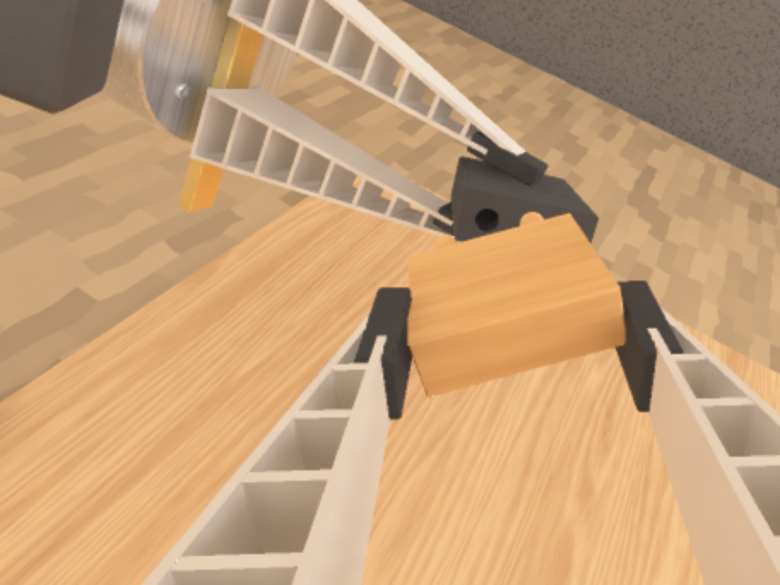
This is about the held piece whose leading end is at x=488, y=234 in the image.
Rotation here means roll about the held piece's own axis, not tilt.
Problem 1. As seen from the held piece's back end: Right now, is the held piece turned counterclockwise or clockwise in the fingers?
counterclockwise
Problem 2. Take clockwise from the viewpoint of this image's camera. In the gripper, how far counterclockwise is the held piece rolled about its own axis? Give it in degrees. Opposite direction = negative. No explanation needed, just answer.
12.0
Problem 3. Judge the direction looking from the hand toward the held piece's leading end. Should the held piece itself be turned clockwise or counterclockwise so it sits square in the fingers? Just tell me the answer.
clockwise
